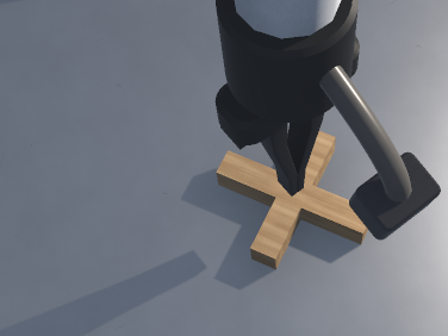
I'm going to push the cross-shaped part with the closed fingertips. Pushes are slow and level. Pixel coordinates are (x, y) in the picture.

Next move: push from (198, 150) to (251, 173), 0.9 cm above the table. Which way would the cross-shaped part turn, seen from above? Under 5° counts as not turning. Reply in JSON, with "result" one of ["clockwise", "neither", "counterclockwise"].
{"result": "neither"}
